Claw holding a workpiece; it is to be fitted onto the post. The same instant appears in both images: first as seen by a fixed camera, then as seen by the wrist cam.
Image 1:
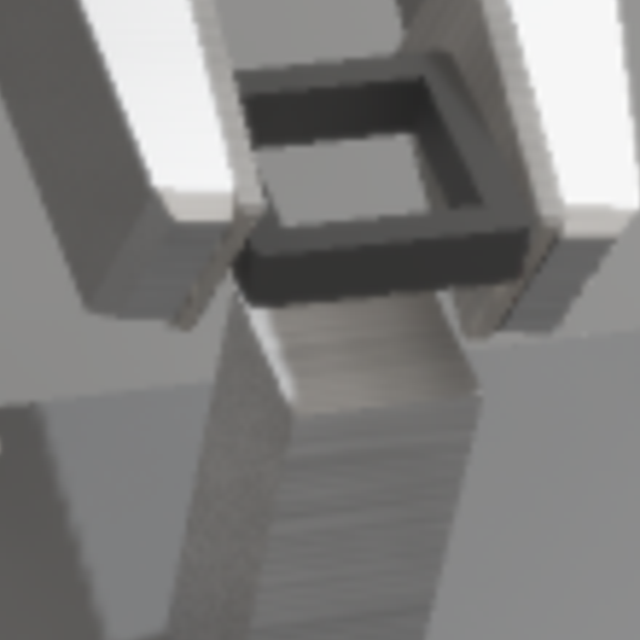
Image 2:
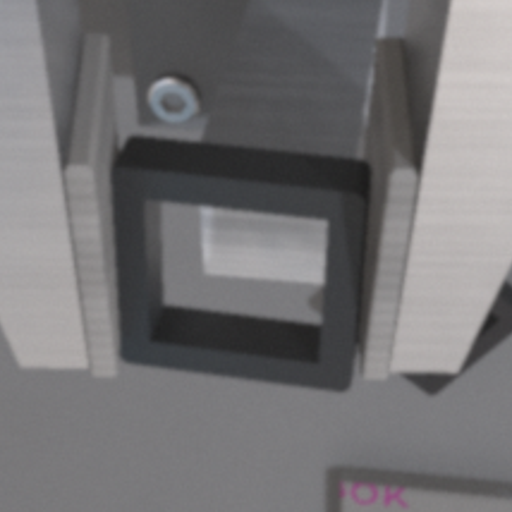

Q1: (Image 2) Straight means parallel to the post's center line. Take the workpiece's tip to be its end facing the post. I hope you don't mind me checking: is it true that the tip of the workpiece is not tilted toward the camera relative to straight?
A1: Yes

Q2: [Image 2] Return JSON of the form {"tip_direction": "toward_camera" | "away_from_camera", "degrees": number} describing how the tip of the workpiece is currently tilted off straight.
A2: {"tip_direction": "away_from_camera", "degrees": 2}

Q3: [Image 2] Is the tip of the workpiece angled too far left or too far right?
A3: Too far right

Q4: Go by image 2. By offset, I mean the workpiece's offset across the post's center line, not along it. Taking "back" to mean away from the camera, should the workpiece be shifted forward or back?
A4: back

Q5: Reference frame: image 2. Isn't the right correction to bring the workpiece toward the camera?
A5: No

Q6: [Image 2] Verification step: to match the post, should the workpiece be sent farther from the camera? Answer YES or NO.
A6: YES

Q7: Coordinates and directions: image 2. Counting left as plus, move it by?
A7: -2 mm

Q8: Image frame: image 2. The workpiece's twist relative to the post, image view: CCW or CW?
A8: CW

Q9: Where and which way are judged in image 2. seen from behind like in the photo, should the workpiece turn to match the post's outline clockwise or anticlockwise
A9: anticlockwise
